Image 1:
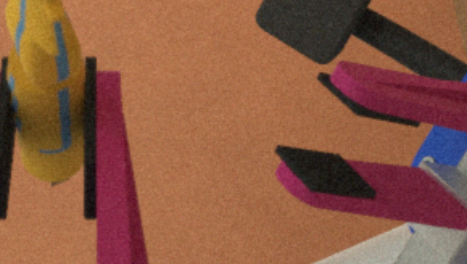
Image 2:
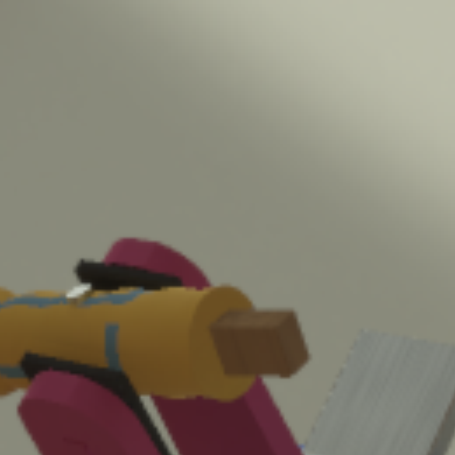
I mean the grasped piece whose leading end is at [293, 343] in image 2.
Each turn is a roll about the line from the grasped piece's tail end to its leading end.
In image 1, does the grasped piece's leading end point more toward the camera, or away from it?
away

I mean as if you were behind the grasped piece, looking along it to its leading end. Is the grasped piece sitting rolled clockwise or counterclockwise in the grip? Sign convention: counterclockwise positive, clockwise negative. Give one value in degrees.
22.3
